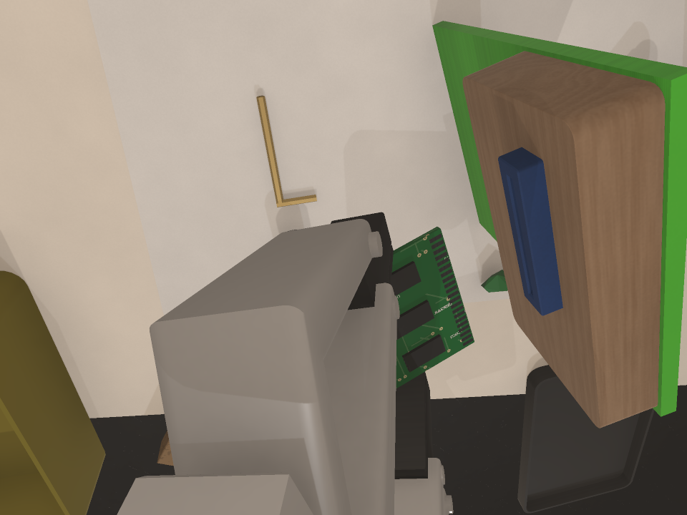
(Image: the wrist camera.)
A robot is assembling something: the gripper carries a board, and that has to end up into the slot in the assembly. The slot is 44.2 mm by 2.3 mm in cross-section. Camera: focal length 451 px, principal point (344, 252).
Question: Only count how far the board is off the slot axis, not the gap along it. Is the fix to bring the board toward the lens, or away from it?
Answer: Away from the lens, 6 mm.
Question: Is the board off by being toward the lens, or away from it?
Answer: Toward the lens, 6 mm.
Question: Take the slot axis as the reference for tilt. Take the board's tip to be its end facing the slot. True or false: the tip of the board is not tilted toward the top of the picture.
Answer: False
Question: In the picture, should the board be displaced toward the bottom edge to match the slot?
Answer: No
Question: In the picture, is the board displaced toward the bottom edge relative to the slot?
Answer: Yes
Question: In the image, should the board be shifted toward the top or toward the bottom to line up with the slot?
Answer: Toward the top
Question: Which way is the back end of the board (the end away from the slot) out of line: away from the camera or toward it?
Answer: Toward it
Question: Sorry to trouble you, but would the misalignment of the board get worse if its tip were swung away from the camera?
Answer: Yes
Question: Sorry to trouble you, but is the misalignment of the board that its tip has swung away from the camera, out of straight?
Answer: Yes
